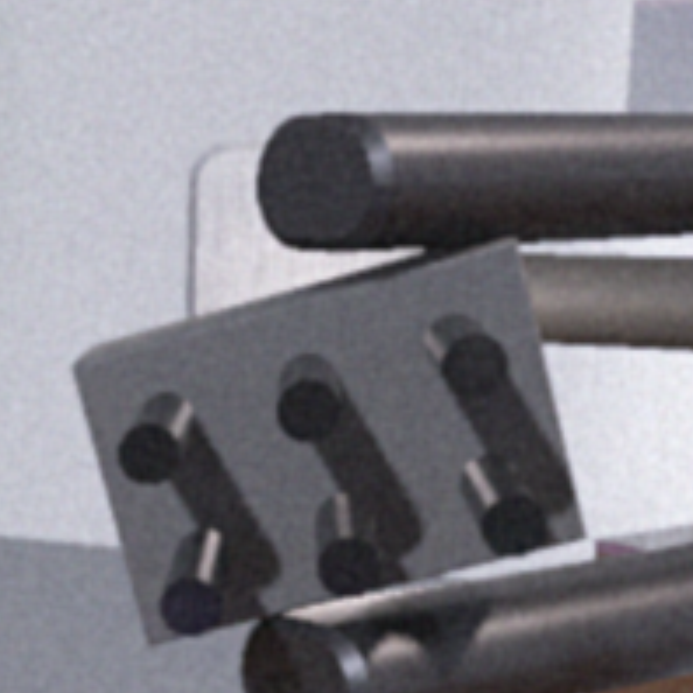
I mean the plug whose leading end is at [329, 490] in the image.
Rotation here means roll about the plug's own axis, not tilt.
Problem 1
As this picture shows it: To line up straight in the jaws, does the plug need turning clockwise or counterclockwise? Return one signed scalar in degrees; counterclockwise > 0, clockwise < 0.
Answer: -16
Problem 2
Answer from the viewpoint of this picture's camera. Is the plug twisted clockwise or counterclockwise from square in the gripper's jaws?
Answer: counterclockwise
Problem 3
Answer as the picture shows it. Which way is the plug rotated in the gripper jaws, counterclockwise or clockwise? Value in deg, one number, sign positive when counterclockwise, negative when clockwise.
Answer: 16
